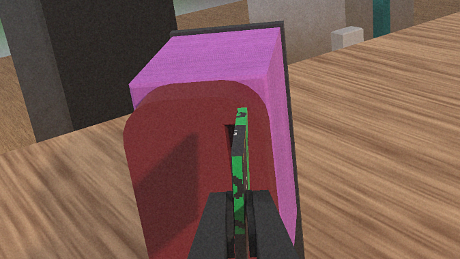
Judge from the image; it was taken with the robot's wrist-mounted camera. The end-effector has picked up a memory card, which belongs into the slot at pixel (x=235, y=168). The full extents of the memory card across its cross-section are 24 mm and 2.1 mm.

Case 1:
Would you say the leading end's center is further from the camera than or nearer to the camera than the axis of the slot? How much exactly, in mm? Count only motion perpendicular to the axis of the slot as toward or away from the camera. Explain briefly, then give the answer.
Leading end at (244, 158), slot at (235, 168)
Gap along the axis ≈ 23.0 mm
Pushed straight in, it lands at (254, 120)
Its miss has a component of 50.7 px nearer to the camera
Scale that way ≈ 3.39 px/mm
Offset = 50.7 / 3.39 = 15.0 mm
Answer: 15.0 mm nearer
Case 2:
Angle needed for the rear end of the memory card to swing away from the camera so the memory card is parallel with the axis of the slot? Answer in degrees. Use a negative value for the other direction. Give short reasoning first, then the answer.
Leading end at (244, 158)
30 mm back along its center line: (239, 214)
If it were straight, that would be at (224, 230)
The difference has a component of 18.5 px nearer to the camera
At about 4.68 px/mm, that's 18.5 / 4.68 = 4.0 mm
Its rear end leans asin(4.0 / 30) = 8° that way, so its leading end points further from the camera
Answer: 8
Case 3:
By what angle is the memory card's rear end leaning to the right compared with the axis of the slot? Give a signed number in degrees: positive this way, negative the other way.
4
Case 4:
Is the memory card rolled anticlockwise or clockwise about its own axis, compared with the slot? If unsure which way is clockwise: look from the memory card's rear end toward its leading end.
clockwise
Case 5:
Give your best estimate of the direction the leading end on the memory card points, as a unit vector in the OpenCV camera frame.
[0.02, -0.34, 0.94]
